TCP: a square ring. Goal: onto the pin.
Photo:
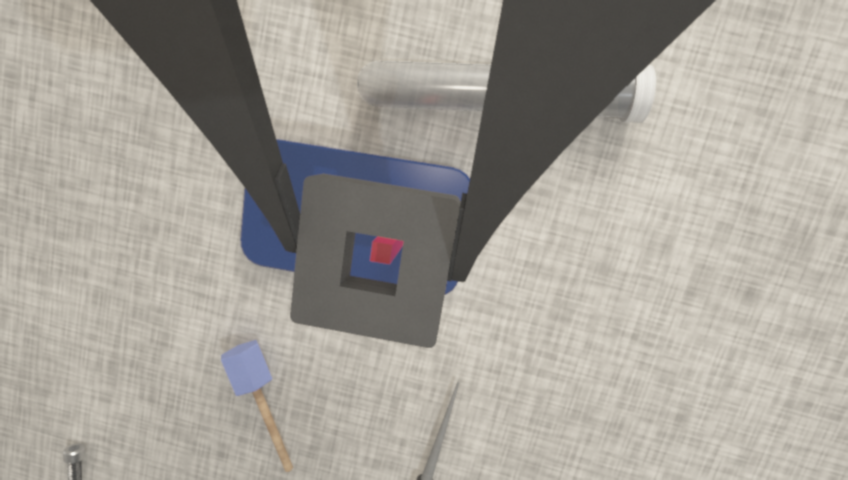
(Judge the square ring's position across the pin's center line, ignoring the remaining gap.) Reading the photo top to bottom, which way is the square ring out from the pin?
Toward the top
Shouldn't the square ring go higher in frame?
No
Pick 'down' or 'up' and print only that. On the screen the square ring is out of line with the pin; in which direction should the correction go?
down
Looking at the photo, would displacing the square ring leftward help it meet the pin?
Yes
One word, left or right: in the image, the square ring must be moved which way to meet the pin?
left
